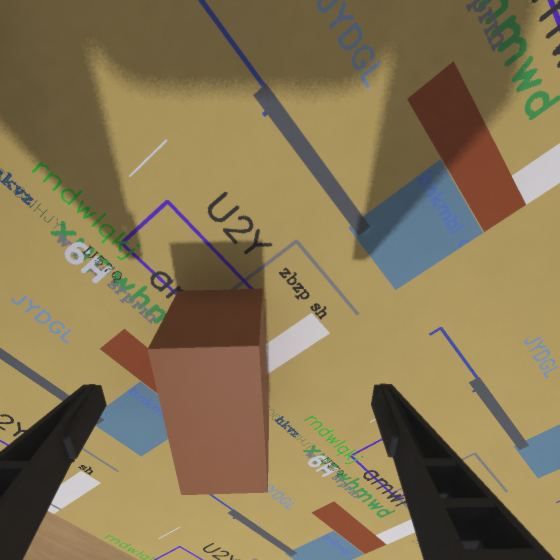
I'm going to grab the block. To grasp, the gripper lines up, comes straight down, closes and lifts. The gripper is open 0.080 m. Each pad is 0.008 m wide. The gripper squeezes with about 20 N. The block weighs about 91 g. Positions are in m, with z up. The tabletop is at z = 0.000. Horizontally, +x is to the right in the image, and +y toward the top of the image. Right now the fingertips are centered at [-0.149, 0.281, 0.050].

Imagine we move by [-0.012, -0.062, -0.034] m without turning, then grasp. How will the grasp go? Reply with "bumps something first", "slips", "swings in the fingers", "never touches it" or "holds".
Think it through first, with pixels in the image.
Open fingertips: [138, 442] and [312, 441]
Their height above the table: 0.016 m
Way in: clear.
The fingers overlap it by 0.023 m from their tips.
Width at the pads: 0.034 m
Once gripped, the pads press on it head-on.
Weight: about 91 g
Center of mass: [222, 390], 0.035 m horizontally from the middle of where it's gripped
The pads can hold that.
Answer: holds

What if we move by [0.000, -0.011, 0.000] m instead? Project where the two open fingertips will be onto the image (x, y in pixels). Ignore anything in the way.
[112, 421] and [368, 420]

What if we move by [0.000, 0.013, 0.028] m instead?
[34, 445] and [411, 443]
